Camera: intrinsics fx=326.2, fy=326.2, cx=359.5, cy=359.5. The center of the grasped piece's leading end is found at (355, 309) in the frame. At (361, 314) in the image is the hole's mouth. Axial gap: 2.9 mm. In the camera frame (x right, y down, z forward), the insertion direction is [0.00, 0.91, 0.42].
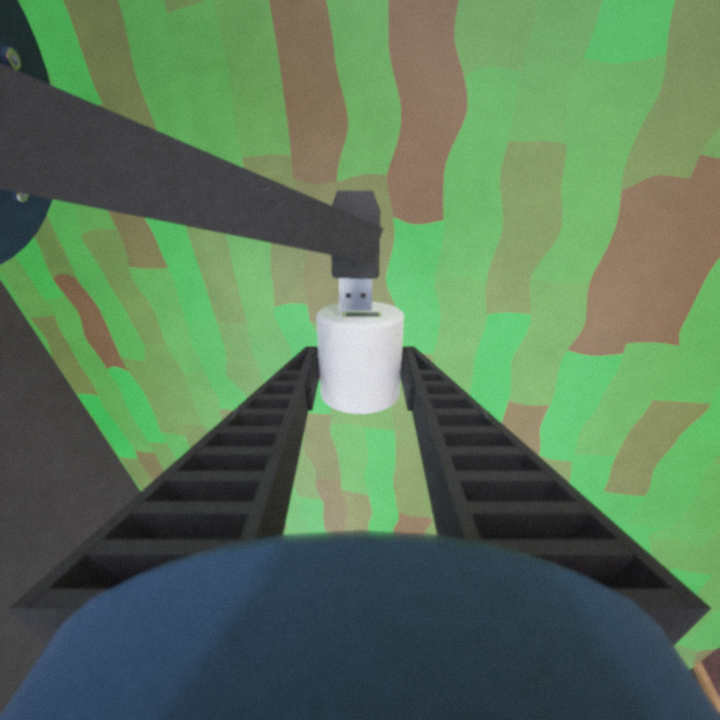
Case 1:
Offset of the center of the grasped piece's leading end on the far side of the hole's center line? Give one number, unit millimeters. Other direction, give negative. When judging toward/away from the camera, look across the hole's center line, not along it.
-3.1
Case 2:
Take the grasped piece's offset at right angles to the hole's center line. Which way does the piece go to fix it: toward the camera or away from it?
Away from the camera, 3.1 mm.
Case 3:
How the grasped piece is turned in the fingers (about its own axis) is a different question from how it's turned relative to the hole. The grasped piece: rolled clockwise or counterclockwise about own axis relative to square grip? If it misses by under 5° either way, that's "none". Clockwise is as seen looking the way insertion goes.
Clockwise
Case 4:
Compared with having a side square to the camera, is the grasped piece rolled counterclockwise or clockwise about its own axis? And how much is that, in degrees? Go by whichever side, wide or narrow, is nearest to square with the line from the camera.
2° clockwise
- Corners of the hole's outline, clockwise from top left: (345, 312), (378, 312), (378, 316), (344, 316)
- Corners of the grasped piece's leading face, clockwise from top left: (340, 307), (372, 307), (372, 311), (339, 310)
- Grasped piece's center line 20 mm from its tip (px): (355, 252)
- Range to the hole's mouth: 12.6 cm
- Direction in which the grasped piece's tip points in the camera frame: [0.00, 0.91, 0.42]
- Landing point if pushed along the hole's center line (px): (355, 316)
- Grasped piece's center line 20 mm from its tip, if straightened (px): (355, 252)
